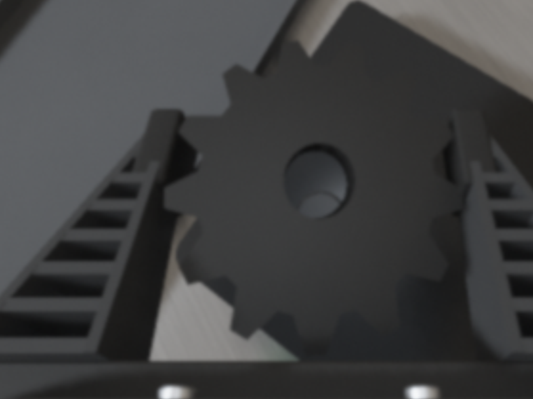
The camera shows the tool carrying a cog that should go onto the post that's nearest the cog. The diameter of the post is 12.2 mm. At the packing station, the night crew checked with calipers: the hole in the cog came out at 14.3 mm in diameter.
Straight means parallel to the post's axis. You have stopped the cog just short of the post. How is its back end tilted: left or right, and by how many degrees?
Right, 8°
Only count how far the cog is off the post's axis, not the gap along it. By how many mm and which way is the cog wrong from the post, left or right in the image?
1.1 mm left
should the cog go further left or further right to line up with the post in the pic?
further right
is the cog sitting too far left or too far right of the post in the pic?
too far left
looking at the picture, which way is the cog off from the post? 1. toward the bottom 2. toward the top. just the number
2
